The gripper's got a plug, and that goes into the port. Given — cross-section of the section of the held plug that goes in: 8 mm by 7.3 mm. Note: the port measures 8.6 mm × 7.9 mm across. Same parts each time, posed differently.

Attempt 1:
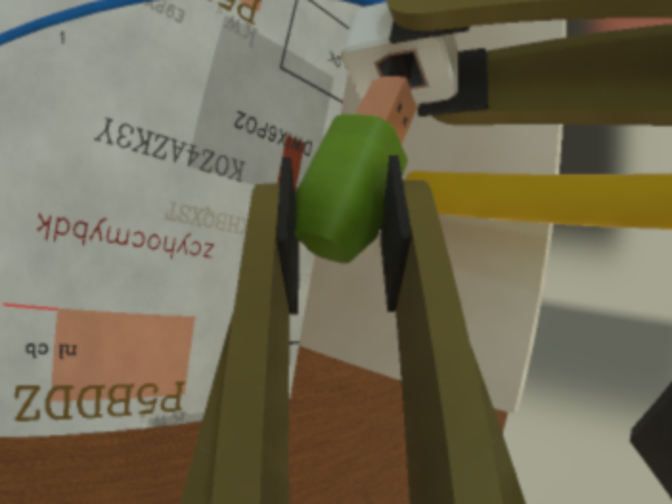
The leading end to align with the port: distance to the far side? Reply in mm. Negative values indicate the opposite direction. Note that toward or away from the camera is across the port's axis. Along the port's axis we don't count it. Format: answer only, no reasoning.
1

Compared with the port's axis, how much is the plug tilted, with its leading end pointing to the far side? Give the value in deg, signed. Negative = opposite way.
-10

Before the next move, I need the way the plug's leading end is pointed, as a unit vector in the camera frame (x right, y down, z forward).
[0.39, -0.85, 0.36]

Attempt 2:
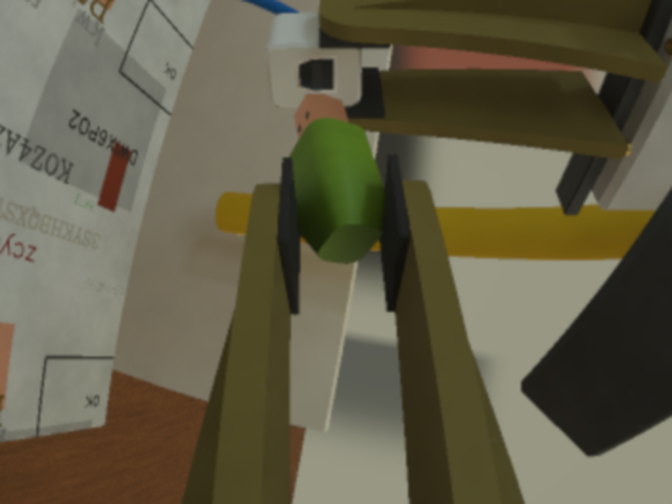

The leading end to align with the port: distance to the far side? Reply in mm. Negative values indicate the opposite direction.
1

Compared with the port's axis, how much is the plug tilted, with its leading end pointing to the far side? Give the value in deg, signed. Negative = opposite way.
0

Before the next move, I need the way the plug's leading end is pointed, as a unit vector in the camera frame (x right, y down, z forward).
[-0.18, -0.77, 0.62]

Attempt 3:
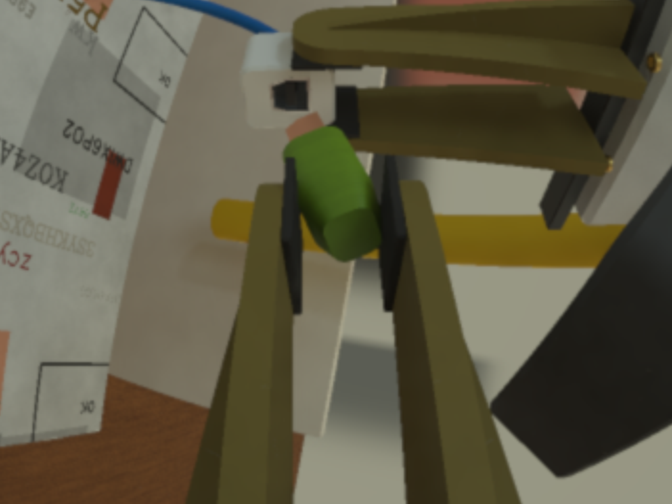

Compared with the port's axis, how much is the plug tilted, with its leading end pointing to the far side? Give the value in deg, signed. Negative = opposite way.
14

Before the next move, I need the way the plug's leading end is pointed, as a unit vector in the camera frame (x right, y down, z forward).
[-0.26, -0.60, 0.76]

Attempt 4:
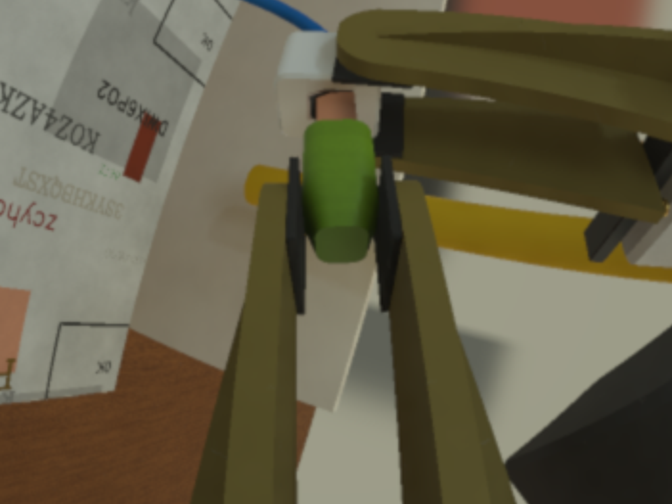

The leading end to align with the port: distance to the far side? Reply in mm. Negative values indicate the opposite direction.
1

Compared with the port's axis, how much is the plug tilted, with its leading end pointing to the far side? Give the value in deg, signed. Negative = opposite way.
5

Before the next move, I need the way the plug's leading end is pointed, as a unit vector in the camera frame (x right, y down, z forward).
[-0.03, -0.78, 0.63]

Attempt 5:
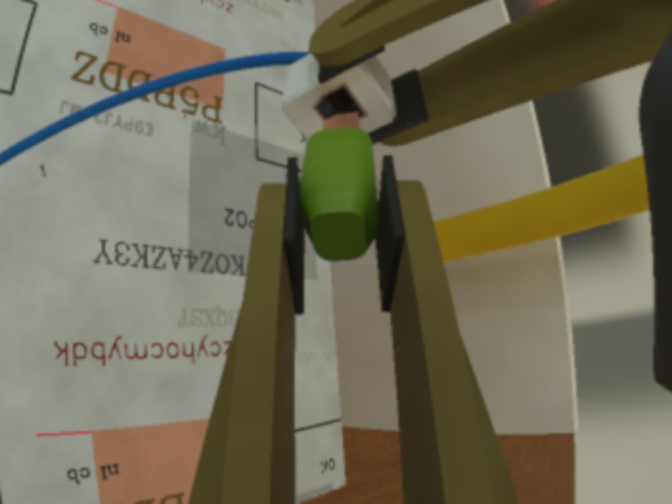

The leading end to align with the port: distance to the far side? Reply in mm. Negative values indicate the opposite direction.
-1

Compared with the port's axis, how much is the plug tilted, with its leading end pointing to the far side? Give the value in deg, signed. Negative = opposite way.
9

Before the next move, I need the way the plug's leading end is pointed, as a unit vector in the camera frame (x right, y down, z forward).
[0.03, -0.62, 0.78]

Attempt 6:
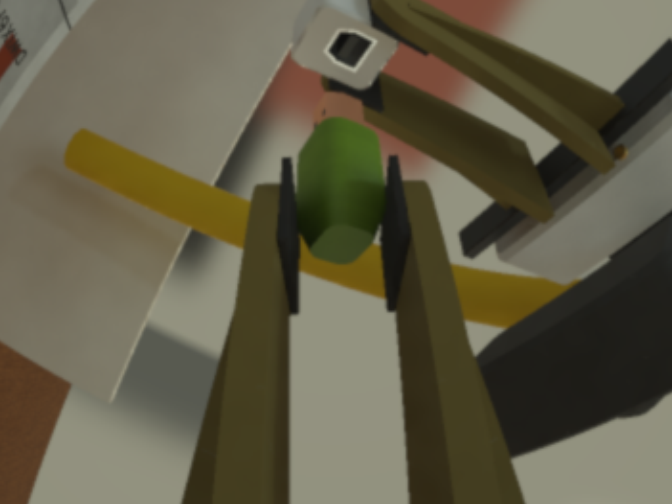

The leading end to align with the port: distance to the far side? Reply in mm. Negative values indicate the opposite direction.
-2

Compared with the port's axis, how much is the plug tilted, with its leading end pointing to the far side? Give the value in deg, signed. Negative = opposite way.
0

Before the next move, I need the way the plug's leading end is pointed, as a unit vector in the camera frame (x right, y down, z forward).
[-0.03, -0.78, 0.63]

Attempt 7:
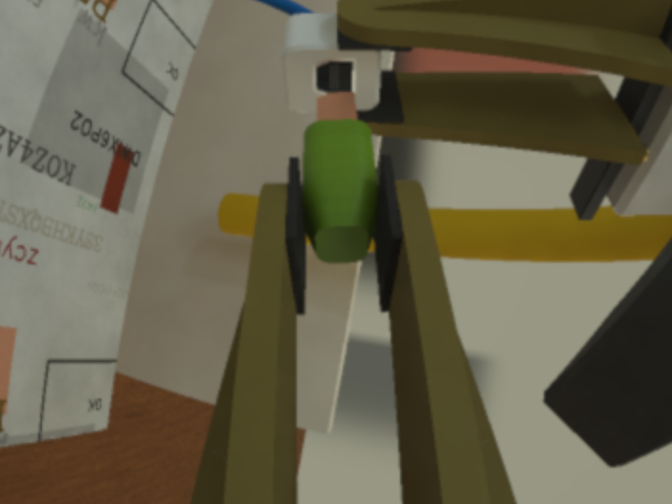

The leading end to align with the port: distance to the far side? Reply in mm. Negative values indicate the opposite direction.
0

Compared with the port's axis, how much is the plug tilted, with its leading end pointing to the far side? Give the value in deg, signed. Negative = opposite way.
0

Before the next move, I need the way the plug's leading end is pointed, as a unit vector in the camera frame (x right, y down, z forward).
[-0.03, -0.78, 0.63]

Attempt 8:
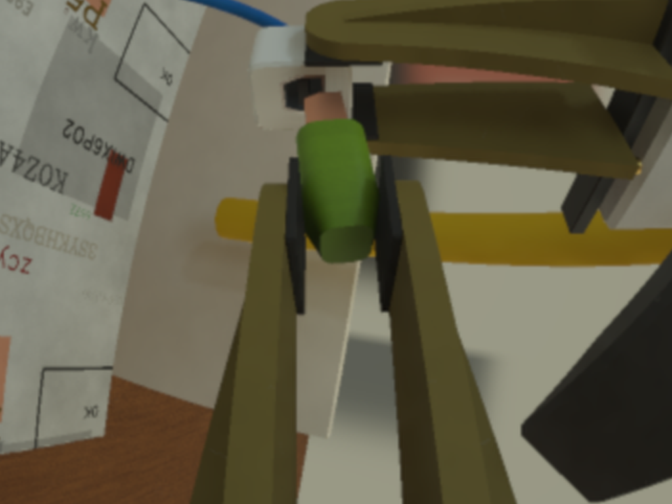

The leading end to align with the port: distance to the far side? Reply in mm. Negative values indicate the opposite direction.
0

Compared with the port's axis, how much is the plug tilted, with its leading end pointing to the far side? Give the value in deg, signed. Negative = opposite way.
0

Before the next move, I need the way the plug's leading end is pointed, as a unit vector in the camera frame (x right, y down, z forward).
[-0.12, -0.78, 0.62]
